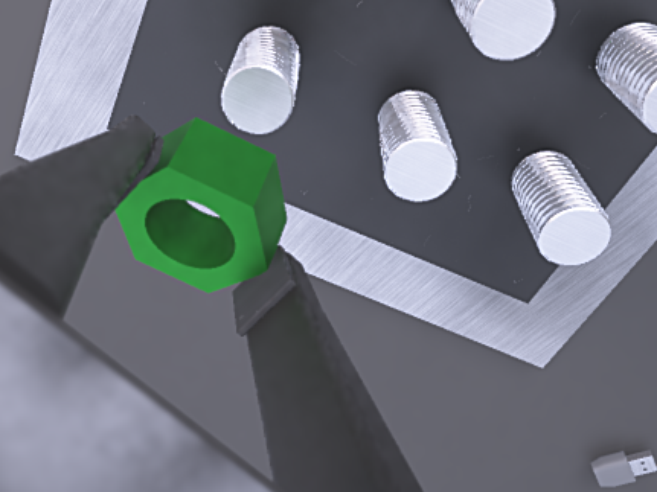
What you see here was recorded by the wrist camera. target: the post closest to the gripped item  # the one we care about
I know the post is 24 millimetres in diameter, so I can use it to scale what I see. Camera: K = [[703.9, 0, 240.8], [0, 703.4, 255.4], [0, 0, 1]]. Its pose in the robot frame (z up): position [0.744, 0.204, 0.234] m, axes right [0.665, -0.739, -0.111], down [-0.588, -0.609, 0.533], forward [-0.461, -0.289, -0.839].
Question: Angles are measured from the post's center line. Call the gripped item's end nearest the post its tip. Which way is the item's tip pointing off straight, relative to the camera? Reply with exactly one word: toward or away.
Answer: toward
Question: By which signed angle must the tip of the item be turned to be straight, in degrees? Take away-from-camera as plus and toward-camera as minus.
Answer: +17°
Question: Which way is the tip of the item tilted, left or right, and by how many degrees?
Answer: Right, 7 degrees
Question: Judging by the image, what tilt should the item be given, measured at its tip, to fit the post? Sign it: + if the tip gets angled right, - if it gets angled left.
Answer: -7°
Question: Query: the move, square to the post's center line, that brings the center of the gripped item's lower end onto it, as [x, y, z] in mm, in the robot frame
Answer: [11.5, 0.1, 0.0]
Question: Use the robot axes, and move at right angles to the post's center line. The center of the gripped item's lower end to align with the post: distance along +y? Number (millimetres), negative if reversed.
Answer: +0.1
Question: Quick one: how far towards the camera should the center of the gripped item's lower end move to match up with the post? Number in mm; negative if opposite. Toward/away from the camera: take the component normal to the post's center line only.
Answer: +10.3
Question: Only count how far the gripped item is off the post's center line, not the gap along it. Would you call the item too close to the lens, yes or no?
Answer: No
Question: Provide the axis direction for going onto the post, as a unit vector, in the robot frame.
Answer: [0.00, 0.00, -1.00]
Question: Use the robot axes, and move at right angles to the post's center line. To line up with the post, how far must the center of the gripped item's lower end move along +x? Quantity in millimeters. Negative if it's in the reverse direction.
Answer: +11.5
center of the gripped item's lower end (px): (215, 184)
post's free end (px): (257, 100)
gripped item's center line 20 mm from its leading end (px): (190, 234)
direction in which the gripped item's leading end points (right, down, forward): [0.29, -0.71, 0.64]
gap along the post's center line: 42.9 mm
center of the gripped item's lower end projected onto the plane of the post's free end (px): (233, 125)
